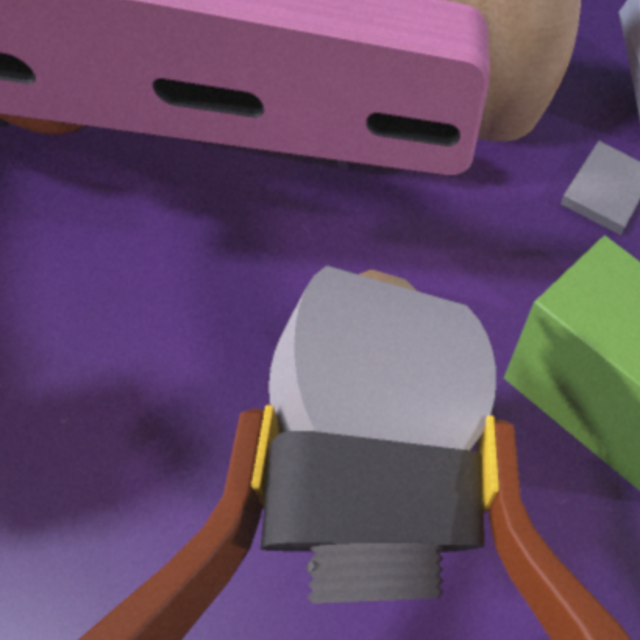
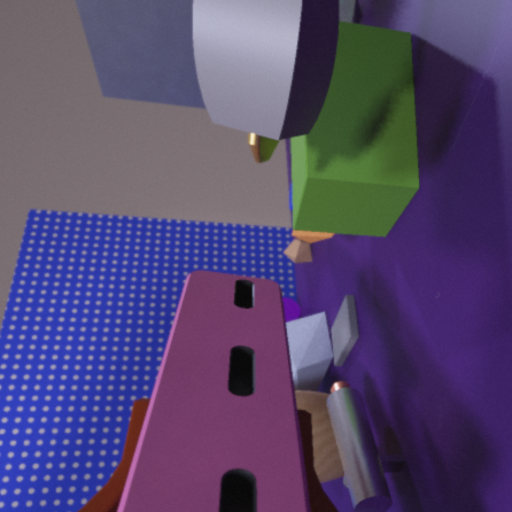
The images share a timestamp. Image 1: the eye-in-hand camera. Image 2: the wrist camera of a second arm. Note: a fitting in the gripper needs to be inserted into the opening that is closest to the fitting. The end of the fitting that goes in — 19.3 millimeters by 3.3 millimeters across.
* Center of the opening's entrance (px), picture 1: (414, 130)
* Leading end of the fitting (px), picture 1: (387, 276)
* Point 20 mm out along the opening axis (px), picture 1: (412, 195)
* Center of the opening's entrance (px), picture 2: (244, 293)
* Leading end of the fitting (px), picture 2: (262, 160)
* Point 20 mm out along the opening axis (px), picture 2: (249, 234)
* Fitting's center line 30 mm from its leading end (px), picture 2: (278, 8)
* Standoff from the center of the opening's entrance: 42 mm
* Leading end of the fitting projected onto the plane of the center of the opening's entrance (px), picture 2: (248, 300)
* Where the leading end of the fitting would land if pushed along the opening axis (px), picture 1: (393, 132)
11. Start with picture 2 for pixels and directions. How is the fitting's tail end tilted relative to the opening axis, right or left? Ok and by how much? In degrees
Right, 0.7°
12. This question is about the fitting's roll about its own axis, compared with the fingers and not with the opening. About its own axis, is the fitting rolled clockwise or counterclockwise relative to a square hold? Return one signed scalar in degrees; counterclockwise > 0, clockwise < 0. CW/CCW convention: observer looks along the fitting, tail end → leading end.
-20.1
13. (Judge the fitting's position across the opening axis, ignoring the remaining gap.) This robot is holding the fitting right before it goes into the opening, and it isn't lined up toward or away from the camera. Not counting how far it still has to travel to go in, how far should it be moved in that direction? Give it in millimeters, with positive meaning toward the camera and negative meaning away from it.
-5 mm
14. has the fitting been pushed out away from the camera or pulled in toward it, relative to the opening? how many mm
pulled in toward the camera, 5 mm
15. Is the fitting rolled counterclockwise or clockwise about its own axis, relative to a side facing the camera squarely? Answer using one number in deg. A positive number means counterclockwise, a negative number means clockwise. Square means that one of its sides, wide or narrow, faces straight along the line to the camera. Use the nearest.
-17.8
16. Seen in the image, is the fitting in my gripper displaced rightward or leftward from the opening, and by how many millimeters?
Rightward, 2 mm
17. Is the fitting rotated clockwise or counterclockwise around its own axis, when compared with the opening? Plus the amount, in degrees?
Clockwise, 20.1°
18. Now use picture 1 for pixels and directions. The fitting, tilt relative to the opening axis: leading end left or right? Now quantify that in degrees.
Left, 0.4°
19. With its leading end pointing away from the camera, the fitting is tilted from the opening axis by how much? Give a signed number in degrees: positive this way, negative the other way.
-0.7
